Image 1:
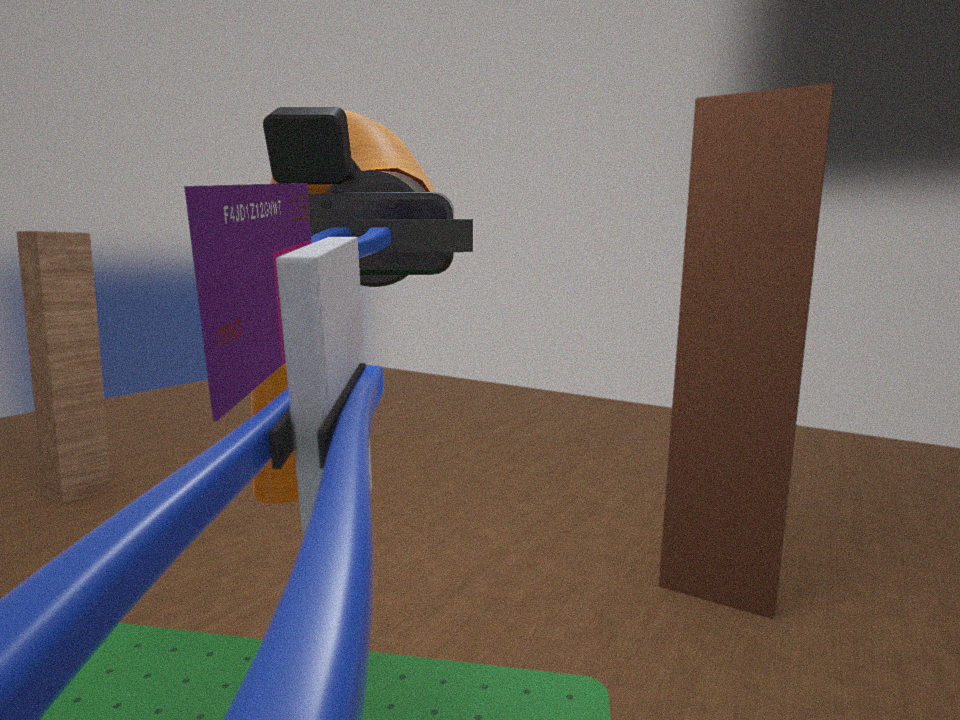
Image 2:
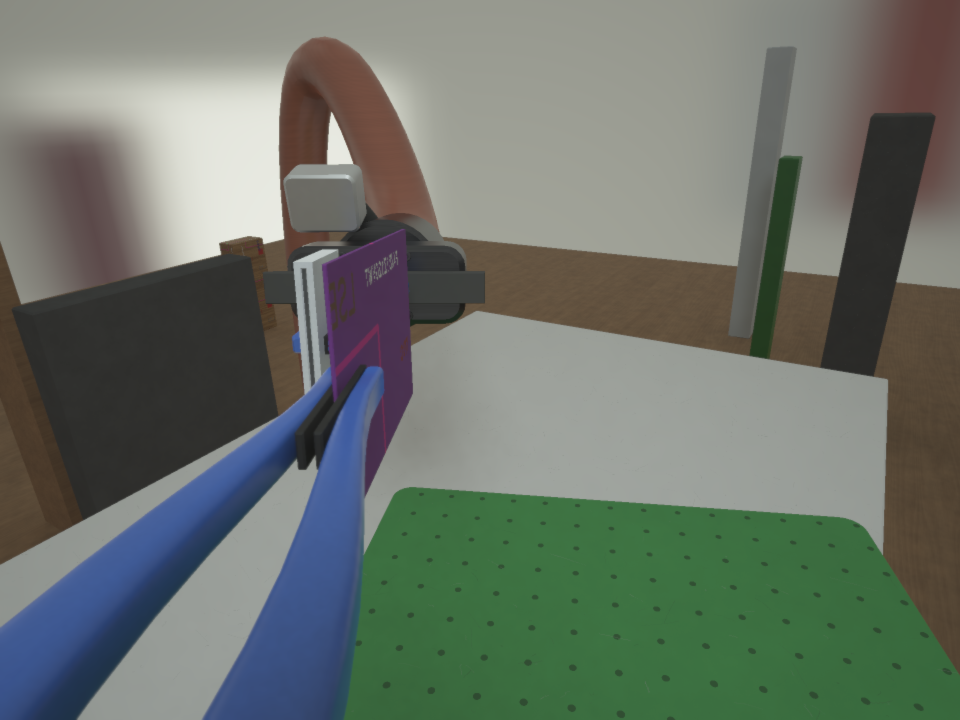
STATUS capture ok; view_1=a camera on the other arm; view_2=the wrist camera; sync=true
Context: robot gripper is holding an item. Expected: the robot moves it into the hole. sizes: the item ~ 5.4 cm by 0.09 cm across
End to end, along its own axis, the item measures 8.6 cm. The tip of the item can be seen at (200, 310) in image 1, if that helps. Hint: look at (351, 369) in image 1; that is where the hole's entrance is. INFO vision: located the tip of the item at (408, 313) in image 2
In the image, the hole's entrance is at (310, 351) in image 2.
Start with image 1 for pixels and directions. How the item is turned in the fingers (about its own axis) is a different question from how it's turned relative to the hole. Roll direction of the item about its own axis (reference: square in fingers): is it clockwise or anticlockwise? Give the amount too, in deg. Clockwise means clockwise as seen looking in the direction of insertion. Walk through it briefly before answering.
Across its tip, its midline runs from (186, 192) to (213, 416)
Square in the fingers, that would run from (185, 192) to (215, 416)
So it's rolled about 1° anticlockwise
Answer: 1 deg anticlockwise
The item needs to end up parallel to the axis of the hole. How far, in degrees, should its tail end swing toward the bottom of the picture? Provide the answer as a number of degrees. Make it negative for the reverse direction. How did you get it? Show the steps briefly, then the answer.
Tip at (200, 310)
50 mm back along its center line: (277, 276)
If it were straight, that would be at (270, 276)
The difference has a component of 0.3 px toward the top of the picture
At about 3.31 px/mm, that's 0.3 / 3.31 = 0.1 mm
Its tail end leans asin(0.1 / 50) = 0° that way
Answer: 0
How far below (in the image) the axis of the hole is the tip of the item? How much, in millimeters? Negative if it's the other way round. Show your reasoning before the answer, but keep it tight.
Tip at (200, 310), hole at (351, 369)
Gap along the axis ≈ 2.8 mm
Pushed straight in, it lands at (195, 313)
Its miss has a component of 56.7 px toward the top of the picture
Scale that way ≈ 4.34 px/mm
Offset = 56.7 / 4.34 = 13.1 mm
Answer: -13.1
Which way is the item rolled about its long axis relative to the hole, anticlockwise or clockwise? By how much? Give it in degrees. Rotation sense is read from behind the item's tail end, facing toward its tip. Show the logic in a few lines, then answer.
Across its tip, its midline runs from (186, 192) to (213, 416)
Matched to the hole, that would run from (185, 192) to (215, 416)
So it's rolled about 1° anticlockwise
Answer: 1 deg anticlockwise
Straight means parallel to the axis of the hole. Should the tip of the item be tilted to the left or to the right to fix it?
The tip should be tilted to the right.
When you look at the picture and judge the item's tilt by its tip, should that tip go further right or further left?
The tip should go further right.
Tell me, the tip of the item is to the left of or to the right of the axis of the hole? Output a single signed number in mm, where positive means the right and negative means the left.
-33.7
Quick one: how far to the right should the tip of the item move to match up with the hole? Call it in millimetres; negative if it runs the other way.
+33.7
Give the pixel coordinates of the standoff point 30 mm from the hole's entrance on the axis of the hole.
(372, 336)
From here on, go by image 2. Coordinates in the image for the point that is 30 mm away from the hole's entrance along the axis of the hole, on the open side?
(281, 378)
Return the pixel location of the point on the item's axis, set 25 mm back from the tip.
(394, 332)
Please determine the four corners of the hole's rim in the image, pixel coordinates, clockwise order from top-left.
(301, 272), (305, 272), (318, 424), (314, 424)
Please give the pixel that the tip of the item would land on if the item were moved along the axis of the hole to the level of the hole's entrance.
(409, 312)
